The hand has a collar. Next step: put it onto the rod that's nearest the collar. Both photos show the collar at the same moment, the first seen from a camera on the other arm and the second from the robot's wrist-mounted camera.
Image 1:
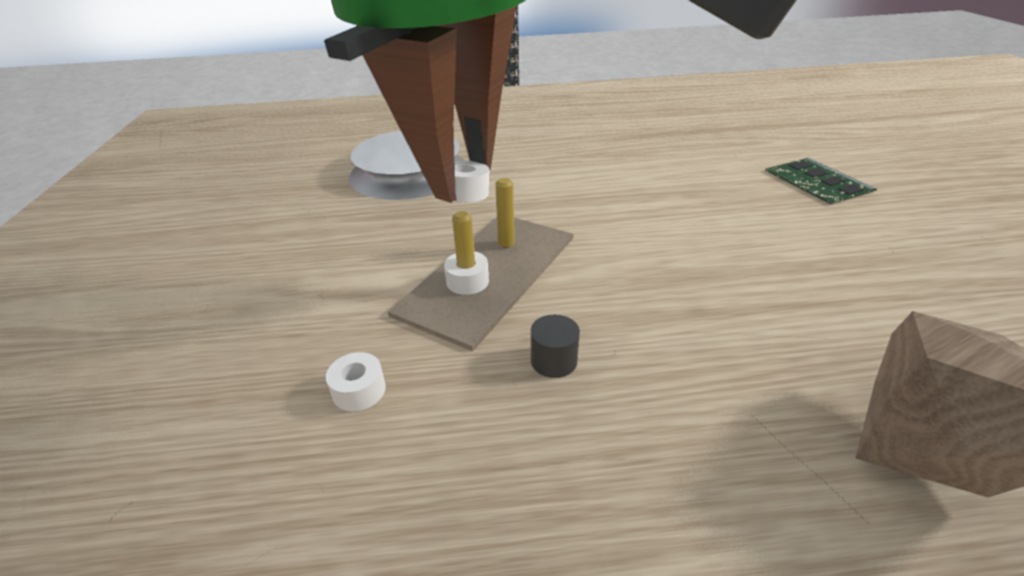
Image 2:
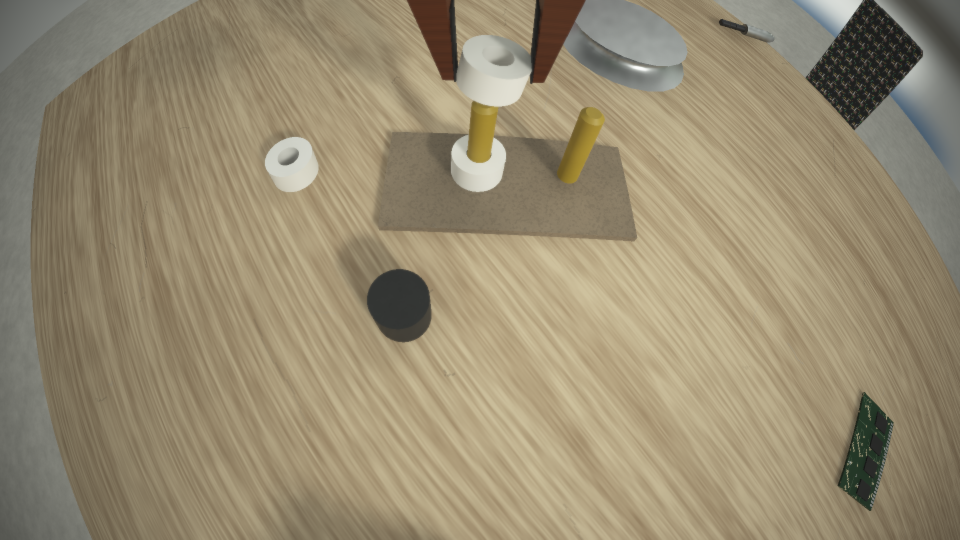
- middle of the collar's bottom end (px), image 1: (464, 193)
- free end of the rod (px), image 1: (461, 214)
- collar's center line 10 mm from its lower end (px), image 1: (464, 173)
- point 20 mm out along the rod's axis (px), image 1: (458, 176)
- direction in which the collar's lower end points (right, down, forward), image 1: [-0.05, 0.85, 0.52]
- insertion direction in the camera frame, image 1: [0.03, 0.79, 0.62]
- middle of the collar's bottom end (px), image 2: (489, 83)
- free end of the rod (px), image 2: (485, 102)
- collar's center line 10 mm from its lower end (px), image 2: (496, 61)
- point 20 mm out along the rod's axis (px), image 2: (490, 59)
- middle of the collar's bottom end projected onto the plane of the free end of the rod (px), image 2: (486, 107)
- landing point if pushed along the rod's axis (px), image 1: (466, 215)
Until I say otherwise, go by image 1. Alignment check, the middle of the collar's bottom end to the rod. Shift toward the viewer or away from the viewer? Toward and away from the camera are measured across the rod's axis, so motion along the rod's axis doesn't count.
away
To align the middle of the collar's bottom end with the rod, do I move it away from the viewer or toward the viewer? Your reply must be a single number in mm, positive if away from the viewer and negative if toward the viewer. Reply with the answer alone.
1.4
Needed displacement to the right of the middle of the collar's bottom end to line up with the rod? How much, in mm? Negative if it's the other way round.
-2.2
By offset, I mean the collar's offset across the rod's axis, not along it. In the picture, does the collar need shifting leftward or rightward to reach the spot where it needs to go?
It needs shifting leftward.
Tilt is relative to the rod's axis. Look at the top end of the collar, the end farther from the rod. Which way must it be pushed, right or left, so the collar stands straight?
Left
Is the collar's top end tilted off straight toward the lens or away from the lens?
Away from the lens, 6.0 degrees.
